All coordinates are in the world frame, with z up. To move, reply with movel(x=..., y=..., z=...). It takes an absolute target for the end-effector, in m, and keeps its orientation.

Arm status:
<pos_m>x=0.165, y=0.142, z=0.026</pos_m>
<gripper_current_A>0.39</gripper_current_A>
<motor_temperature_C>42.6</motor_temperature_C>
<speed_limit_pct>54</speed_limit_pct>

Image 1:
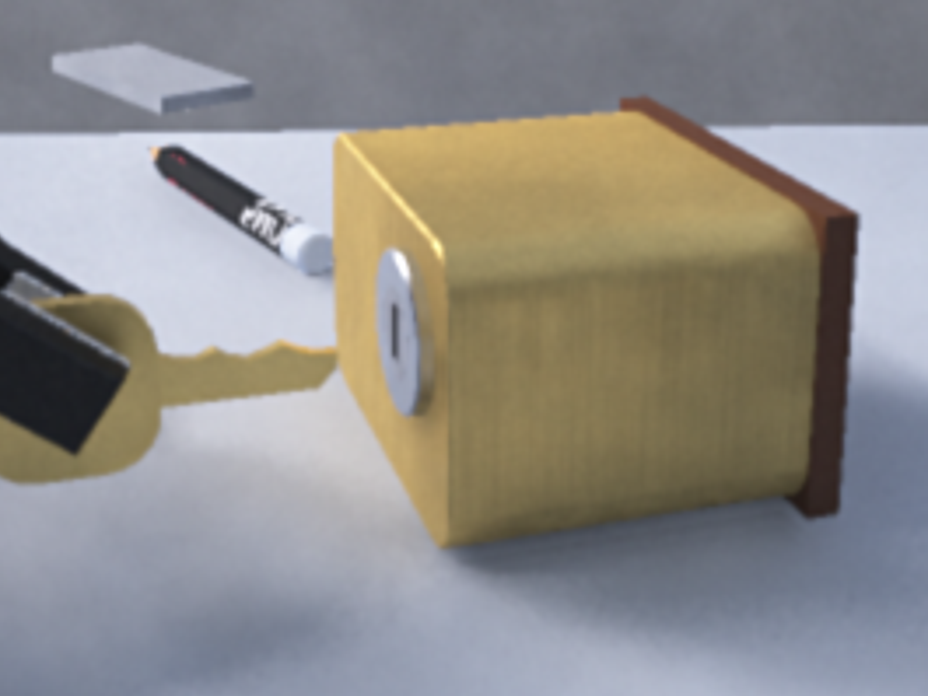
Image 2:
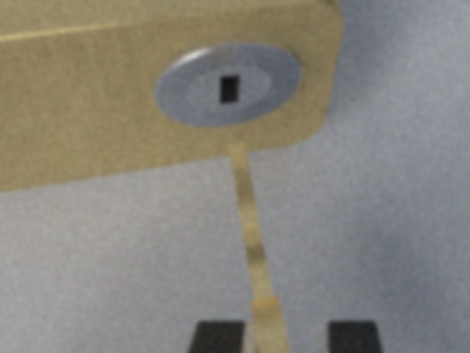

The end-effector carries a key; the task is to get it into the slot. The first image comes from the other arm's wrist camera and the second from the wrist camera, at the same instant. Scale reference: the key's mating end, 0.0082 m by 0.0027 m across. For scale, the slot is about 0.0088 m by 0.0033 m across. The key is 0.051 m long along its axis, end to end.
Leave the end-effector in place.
movel(x=0.165, y=0.142, z=0.026)

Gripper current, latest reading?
0.39 A
